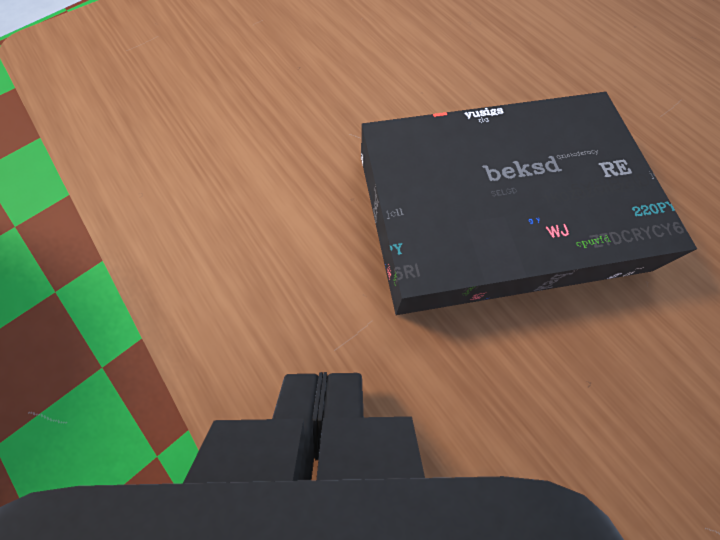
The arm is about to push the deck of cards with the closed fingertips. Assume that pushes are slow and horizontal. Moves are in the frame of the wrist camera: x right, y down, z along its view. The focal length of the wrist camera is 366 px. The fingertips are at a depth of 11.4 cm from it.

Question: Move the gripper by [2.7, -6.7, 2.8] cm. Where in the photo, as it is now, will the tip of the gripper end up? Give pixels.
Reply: [400, 193]

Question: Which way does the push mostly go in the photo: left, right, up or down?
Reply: up

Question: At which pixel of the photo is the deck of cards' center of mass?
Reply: [506, 197]

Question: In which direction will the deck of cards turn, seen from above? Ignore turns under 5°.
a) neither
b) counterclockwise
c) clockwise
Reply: c
